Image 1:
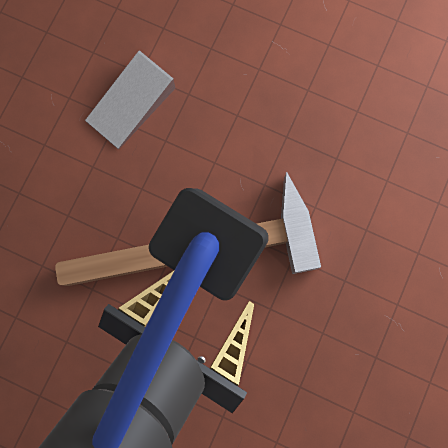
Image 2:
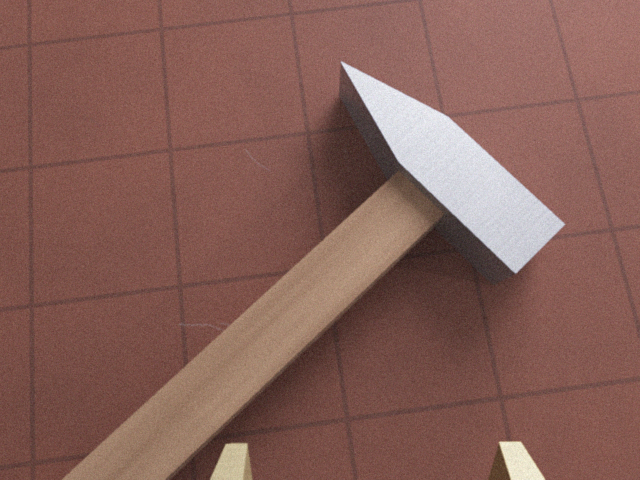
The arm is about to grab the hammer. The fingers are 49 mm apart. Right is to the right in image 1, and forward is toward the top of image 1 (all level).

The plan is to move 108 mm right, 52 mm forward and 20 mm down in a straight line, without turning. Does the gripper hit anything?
No.
